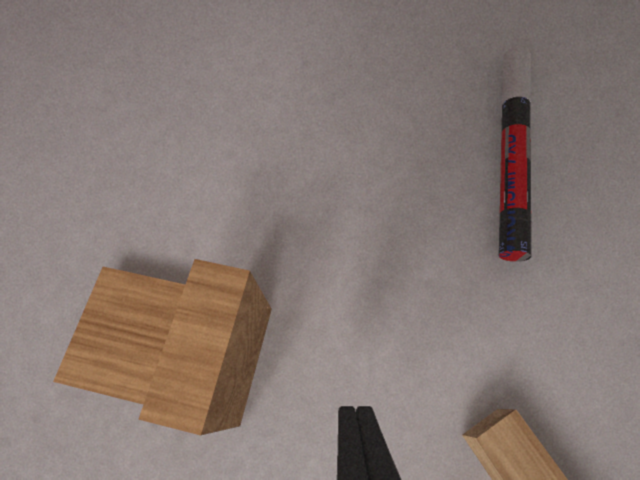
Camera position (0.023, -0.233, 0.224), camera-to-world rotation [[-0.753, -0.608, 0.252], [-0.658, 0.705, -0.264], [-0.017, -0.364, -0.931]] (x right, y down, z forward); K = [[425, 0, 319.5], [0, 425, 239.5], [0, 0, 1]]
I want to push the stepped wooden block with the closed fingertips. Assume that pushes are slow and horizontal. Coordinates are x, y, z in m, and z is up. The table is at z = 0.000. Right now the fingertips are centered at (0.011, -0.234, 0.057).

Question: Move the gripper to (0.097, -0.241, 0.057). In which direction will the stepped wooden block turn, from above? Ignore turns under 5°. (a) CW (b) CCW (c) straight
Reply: b

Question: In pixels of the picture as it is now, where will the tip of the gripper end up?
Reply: (205, 265)

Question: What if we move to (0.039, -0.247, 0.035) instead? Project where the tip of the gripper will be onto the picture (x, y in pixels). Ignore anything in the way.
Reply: (322, 353)

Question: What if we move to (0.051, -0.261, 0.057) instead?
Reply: (319, 300)

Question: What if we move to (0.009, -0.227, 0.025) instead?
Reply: (343, 441)
